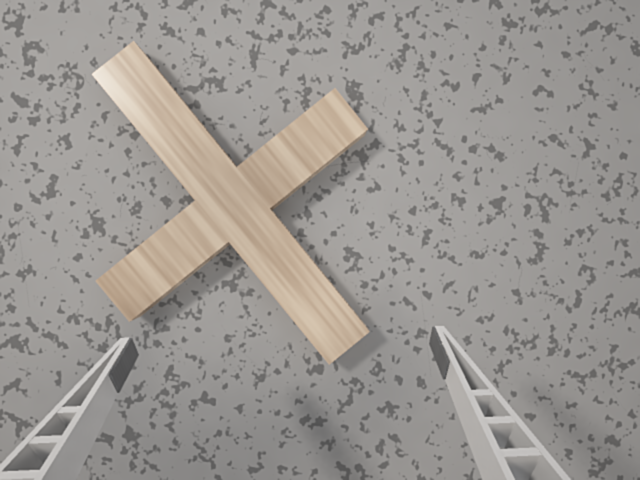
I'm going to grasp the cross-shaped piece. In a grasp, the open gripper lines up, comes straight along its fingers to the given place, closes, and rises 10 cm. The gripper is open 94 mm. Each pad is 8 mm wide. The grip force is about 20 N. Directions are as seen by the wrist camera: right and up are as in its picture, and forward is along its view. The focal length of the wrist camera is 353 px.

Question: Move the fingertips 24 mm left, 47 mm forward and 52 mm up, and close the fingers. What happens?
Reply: It's held firmly, and lifts cleanly.

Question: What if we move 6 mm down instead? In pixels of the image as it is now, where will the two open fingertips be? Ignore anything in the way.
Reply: (135, 363) and (430, 352)
